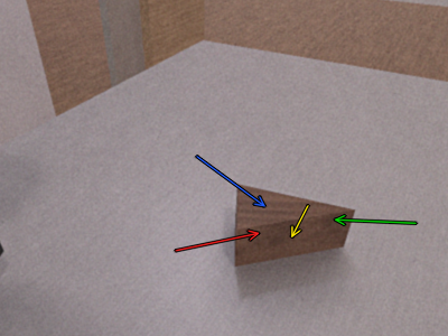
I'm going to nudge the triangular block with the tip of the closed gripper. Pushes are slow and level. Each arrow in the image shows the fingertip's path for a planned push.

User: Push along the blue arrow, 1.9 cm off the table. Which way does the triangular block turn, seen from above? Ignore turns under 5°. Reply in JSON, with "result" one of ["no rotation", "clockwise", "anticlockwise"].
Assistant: {"result": "anticlockwise"}
